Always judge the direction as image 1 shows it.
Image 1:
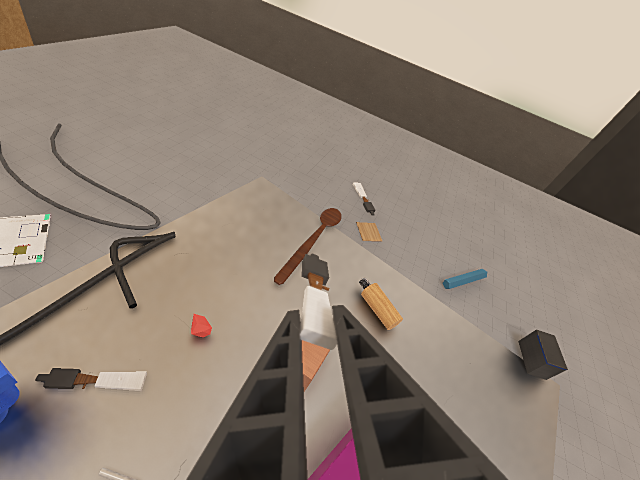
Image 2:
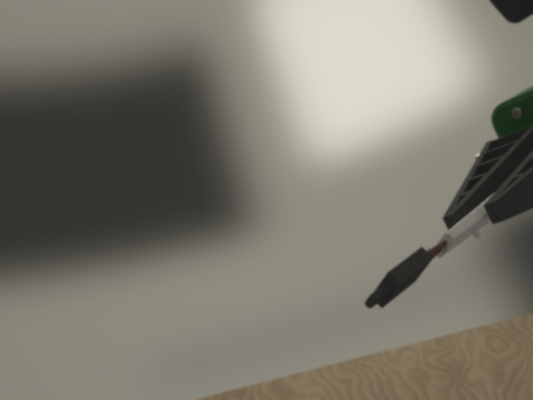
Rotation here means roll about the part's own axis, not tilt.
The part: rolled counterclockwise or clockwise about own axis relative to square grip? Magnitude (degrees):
29.2 degrees clockwise
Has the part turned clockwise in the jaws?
yes
